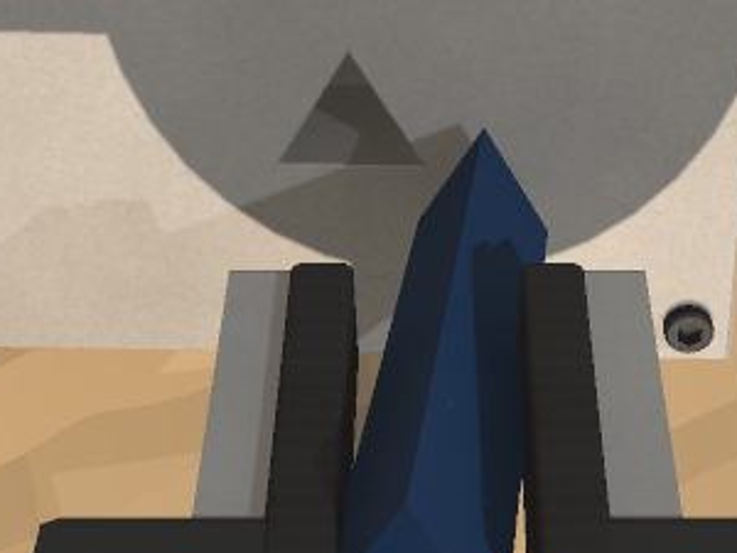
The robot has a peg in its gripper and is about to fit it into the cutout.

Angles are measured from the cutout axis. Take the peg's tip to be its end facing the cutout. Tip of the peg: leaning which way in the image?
Right
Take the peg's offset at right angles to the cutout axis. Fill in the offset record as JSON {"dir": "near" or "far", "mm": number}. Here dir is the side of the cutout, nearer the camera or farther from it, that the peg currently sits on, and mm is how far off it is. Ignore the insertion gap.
{"dir": "far", "mm": 5}
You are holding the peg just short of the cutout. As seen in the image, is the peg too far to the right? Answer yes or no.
Yes
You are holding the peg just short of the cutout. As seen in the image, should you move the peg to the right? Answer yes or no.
No
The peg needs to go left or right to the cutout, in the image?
Left
